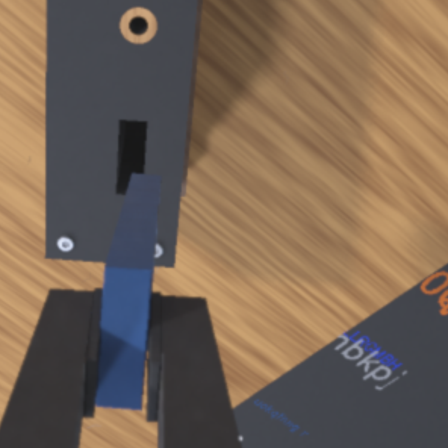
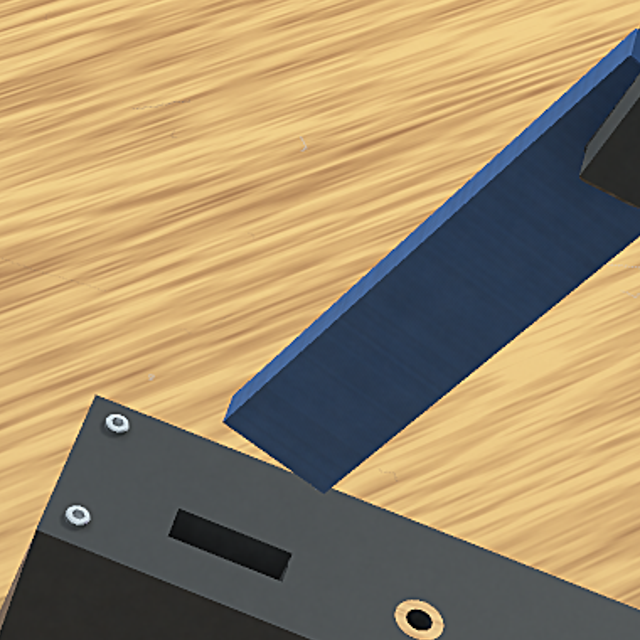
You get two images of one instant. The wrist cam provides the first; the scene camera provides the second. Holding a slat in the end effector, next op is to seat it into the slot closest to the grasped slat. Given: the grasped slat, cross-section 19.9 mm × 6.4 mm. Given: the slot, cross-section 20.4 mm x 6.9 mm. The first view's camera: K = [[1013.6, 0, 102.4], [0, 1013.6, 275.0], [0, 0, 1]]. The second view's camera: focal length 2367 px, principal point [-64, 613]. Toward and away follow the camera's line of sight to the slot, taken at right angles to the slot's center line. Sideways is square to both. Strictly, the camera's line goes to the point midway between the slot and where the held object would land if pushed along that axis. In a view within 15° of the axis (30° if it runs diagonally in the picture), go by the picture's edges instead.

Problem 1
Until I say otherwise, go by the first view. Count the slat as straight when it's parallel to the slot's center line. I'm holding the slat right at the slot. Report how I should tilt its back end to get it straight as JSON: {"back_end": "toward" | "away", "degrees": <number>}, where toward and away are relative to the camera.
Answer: {"back_end": "away", "degrees": 19}
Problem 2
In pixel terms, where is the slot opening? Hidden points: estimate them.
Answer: [131, 158]
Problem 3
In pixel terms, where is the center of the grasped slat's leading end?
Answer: [143, 218]
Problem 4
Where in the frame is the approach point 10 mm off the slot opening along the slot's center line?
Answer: [128, 177]
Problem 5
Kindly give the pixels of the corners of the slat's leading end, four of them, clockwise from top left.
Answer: [132, 173], [161, 175], [154, 263], [126, 261]
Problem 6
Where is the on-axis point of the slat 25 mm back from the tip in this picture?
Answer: [139, 241]
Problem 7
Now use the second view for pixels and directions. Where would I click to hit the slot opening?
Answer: [230, 544]
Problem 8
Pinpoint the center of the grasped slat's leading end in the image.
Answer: [277, 445]
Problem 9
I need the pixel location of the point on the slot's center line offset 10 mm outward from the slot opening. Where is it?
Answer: [247, 506]
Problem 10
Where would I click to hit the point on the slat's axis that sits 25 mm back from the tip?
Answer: [376, 360]
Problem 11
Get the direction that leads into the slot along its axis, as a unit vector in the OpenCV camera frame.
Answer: [-0.19, 0.60, 0.78]
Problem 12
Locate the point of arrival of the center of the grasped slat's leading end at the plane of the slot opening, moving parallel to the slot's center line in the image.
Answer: [223, 563]
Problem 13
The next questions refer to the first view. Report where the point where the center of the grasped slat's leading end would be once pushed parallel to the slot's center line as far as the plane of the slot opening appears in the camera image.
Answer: [149, 159]
